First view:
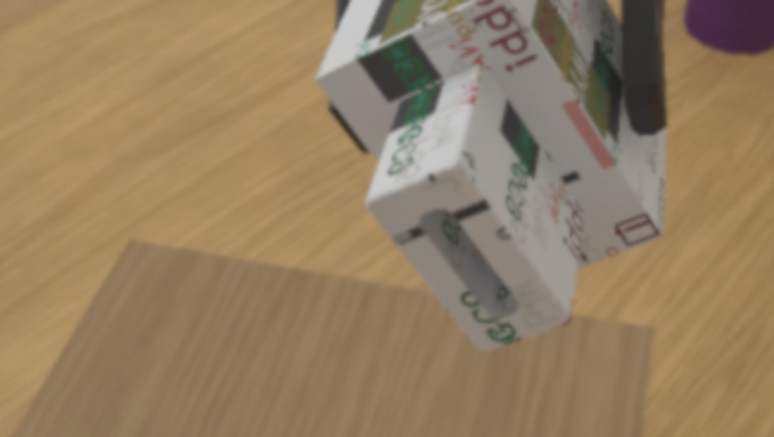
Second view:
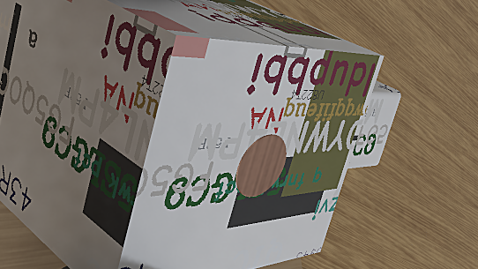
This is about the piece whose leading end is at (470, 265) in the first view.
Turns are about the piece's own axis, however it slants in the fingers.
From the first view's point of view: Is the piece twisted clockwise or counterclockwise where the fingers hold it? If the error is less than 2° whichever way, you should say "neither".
counterclockwise

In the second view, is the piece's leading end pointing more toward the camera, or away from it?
away

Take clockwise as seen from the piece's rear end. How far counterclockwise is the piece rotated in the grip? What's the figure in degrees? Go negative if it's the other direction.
-21.5
